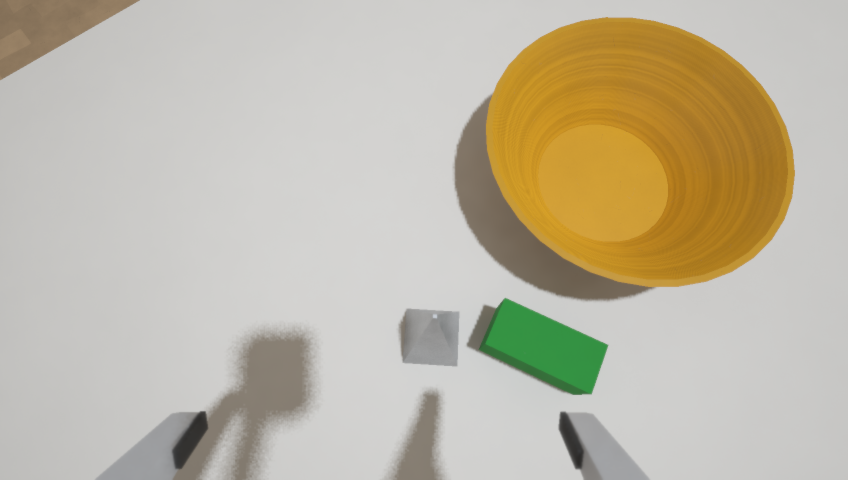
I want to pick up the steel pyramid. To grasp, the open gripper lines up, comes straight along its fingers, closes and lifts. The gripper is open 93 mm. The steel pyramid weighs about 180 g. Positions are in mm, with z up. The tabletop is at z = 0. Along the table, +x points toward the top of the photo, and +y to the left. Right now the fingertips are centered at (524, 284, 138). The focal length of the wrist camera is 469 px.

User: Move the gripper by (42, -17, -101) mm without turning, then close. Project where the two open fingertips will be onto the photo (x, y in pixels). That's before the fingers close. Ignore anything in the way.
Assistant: (341, 321) and (528, 321)

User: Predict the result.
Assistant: It's held firmly, and lifts cleanly.

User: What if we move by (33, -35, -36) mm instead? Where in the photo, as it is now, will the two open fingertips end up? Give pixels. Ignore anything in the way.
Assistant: (360, 316) and (618, 317)

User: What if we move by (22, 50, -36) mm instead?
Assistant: (118, 349) and (382, 349)
